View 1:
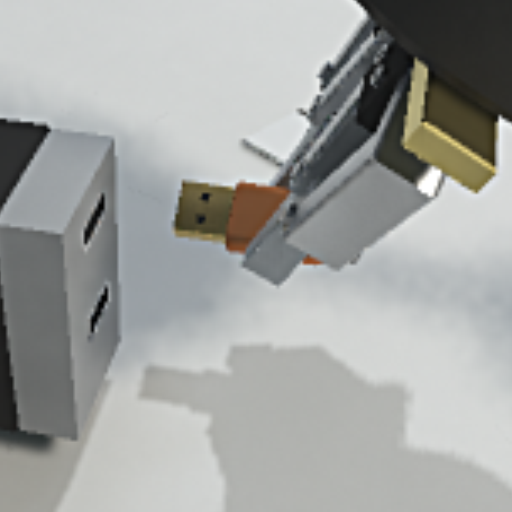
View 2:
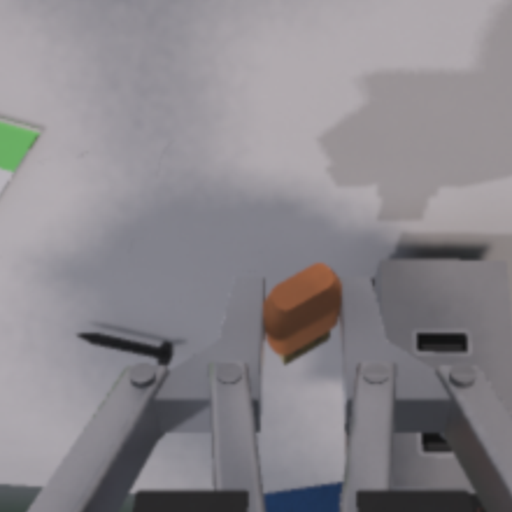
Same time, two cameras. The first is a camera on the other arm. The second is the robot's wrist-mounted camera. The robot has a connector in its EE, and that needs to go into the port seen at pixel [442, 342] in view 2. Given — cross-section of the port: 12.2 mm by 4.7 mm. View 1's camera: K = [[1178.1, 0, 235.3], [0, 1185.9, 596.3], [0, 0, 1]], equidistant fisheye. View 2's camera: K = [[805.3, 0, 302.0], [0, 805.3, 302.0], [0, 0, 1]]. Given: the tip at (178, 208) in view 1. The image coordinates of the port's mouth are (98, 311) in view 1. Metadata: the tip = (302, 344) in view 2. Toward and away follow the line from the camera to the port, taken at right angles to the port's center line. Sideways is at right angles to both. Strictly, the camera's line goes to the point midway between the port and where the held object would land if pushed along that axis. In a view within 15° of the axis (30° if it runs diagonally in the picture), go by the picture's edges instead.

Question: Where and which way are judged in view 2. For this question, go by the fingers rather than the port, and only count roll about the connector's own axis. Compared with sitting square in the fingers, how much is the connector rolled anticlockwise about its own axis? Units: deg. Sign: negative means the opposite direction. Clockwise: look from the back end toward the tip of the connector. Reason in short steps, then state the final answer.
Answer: Across its tip, its midline runs from (279, 357) to (325, 331)
Square in the fingers, that would run from (276, 344) to (329, 344)
So it's rolled about 31° anticlockwise
So: 31
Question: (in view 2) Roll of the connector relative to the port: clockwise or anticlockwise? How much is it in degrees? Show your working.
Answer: Across its tip, its midline runs from (279, 357) to (325, 331)
Matched to the port, that would run from (276, 344) to (329, 344)
So it's rolled about 31° anticlockwise
So: Anticlockwise, 31 degrees
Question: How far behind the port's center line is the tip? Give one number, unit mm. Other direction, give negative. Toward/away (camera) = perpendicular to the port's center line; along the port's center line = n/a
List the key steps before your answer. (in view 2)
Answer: View 2: tip at (302, 344), port at (442, 342)
View 1: tip at (178, 208), port at (98, 311)
Let g be the gap along the axis, d the offset away from view 2's camera, and s the offset to the right in view 2
s ≈ -29.5 mm
In view 2 it looks -18.3 mm out along the axis: 0.35 g + 0.92 d + 0.2 s = -18.3
In view 1 it looks 13.2 mm out along the axis: 0.97 g + 0.08 d - 0.23 s = 13.2
Solving: g = 8.0 mm, d = -16.5 mm
So: -16.5
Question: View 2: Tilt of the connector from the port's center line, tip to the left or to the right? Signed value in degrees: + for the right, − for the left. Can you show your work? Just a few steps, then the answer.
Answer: Tip at (302, 344)
30 mm back along its center line: (302, 300)
If it were straight, that would be at (308, 300)
The difference has a component of 5.3 px to the left
At about 5.2 px/mm, that's 5.3 / 5.2 = 1.0 mm
Its back end leans asin(1.0 / 30) = 2° that way, so its tip points to the right
So: 2
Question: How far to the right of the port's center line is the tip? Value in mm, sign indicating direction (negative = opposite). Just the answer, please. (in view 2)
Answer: -29.5
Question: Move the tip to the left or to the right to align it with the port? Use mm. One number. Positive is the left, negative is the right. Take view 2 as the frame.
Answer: -29.5
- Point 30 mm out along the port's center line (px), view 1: (241, 337)
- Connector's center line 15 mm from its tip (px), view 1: (245, 218)
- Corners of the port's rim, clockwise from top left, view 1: (106, 283), (107, 300), (90, 339), (89, 322)
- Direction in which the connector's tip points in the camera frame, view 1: [-0.98, -0.18, 0.06]
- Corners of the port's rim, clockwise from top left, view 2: (416, 332), (466, 333), (468, 352), (417, 351)
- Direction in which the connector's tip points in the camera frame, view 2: [0.00, 0.33, 0.94]
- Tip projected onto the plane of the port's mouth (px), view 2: (301, 354)
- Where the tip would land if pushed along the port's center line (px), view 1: (143, 202)
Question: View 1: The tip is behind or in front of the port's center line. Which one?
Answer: Behind
